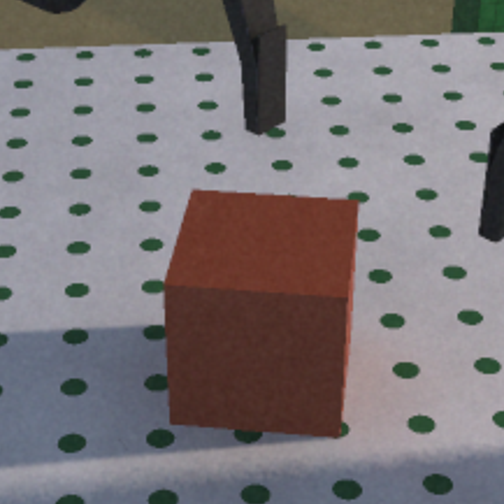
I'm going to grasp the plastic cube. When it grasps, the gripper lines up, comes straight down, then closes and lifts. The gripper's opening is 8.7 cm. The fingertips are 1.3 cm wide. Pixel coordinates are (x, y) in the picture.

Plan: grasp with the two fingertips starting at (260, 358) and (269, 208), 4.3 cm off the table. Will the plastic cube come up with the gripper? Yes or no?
Yes
